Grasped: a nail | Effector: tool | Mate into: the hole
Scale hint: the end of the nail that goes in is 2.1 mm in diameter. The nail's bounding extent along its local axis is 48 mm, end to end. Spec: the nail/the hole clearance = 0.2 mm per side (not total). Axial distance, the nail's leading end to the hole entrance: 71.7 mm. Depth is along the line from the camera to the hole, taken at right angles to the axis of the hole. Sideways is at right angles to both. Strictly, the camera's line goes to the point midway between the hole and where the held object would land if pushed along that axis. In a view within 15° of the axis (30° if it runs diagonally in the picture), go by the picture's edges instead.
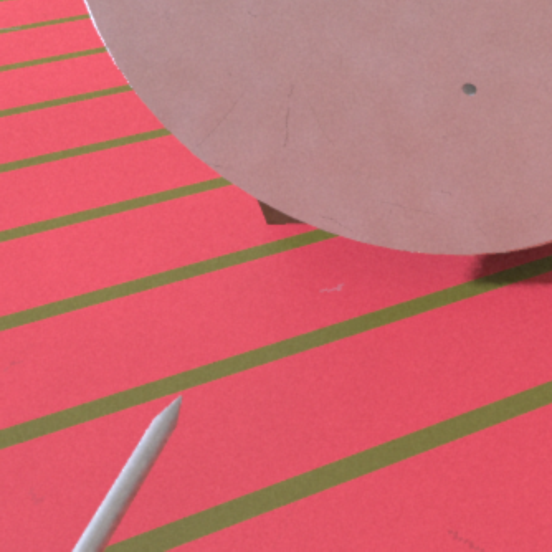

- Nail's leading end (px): x=181, y=396
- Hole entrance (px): x=469, y=89
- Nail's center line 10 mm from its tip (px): x=127, y=485
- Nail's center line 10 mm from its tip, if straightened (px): x=114, y=486
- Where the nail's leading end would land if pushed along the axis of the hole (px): x=429, y=60

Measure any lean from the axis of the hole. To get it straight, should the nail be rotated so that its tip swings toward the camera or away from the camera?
Toward the camera

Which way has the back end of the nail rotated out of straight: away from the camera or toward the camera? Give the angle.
Toward the camera, 4°

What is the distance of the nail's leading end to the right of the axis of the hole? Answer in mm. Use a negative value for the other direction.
-8

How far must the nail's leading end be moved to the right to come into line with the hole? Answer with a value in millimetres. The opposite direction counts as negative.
8

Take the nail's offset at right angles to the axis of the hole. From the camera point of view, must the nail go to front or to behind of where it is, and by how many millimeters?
To behind, 1 mm

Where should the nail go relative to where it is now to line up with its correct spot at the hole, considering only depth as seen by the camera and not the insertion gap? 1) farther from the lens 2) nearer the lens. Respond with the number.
1

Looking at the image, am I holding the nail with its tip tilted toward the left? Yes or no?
Yes
